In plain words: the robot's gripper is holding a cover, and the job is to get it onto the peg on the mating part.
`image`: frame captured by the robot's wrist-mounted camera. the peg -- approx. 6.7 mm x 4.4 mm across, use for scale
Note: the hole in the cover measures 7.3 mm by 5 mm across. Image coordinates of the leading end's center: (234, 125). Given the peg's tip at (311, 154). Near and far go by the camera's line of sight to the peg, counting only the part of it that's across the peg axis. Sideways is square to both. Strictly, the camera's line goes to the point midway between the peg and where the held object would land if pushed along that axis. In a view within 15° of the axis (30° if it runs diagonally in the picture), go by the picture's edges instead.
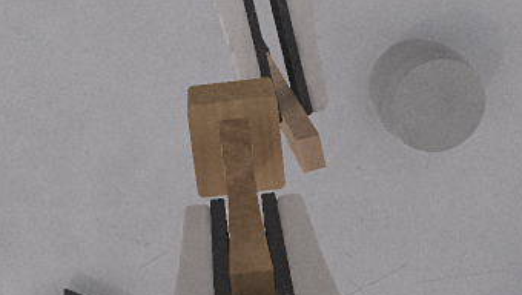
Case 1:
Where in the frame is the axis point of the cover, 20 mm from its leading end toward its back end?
(241, 183)
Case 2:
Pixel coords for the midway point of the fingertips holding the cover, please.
(245, 225)
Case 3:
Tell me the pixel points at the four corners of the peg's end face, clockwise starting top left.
(296, 141), (319, 134), (326, 166), (303, 173)
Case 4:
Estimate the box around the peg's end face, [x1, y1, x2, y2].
[296, 134, 326, 173]
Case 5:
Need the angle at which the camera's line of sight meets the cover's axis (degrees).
27 degrees
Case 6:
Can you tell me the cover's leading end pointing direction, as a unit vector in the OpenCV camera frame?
[-0.02, -0.28, 0.96]
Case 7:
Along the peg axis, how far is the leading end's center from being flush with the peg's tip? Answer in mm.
1.2 mm
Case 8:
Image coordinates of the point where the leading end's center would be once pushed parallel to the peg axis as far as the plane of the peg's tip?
(233, 122)
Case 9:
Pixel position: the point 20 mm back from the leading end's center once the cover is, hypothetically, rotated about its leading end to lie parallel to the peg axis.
(254, 177)
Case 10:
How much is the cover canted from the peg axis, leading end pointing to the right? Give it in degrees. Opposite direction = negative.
6
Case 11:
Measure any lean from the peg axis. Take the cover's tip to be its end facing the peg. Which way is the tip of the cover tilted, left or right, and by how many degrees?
Right, 6 degrees
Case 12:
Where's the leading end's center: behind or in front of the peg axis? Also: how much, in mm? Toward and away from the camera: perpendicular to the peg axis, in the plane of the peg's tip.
In front, 12.6 mm
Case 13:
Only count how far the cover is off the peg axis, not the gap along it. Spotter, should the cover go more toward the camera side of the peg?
No
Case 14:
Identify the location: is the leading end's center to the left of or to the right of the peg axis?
Left
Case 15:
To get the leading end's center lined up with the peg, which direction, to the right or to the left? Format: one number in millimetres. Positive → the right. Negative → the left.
10.5
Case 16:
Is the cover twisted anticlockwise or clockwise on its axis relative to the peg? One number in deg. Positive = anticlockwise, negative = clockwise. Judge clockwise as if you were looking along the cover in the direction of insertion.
-6
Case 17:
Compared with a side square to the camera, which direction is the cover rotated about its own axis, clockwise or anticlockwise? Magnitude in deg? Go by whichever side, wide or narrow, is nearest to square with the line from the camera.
0 degrees
